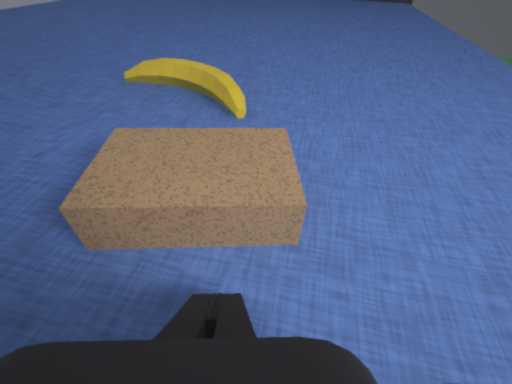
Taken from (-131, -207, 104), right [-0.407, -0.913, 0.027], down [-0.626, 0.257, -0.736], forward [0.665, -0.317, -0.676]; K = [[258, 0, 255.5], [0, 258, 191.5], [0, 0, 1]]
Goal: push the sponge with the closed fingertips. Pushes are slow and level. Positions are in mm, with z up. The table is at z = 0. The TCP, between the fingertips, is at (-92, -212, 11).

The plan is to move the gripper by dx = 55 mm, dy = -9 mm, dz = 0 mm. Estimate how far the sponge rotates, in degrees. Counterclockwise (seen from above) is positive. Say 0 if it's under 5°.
0

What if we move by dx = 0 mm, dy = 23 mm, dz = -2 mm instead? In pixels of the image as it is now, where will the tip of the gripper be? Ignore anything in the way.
(151, 342)

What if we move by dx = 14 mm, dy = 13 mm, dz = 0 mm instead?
(172, 290)

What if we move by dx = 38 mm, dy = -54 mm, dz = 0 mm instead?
(295, 201)
